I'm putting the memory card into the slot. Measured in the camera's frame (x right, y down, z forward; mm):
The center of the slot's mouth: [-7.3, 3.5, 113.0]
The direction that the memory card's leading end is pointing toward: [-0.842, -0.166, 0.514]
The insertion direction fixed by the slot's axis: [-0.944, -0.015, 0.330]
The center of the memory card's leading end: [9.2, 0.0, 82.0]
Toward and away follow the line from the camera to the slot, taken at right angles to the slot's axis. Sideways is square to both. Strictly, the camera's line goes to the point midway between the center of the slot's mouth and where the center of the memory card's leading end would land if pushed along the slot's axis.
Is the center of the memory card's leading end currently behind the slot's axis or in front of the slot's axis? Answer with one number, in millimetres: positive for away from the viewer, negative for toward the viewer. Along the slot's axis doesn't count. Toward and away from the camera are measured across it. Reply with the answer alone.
-23.9
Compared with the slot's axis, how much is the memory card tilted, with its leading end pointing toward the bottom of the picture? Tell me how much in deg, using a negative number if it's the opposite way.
-9.0
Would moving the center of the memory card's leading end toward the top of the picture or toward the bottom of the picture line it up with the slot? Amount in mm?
Down, 3.3 mm
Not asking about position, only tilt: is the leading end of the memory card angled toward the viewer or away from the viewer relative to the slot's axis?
Away
